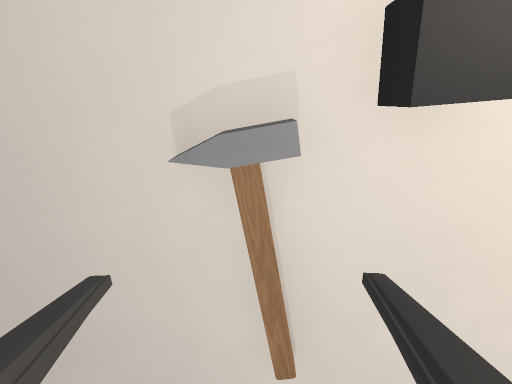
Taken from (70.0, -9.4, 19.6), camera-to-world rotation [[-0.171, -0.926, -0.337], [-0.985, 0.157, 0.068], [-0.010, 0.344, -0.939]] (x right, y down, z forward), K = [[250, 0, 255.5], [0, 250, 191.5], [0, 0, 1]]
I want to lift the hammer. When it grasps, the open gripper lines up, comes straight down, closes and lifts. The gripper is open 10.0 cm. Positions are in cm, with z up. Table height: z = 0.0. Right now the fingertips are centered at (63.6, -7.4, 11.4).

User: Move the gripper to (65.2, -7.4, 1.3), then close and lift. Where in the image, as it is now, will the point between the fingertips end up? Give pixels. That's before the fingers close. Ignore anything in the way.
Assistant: (243, 171)

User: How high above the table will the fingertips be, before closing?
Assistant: 1.3 cm

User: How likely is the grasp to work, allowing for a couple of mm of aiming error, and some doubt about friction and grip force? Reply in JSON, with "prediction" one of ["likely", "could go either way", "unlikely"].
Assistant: {"prediction": "likely"}

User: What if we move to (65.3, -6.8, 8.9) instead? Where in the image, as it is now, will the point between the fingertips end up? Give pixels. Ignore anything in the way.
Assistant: (220, 213)

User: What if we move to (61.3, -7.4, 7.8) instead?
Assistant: (249, 268)

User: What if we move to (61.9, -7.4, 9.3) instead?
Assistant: (246, 276)

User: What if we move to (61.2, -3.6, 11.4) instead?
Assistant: (162, 333)
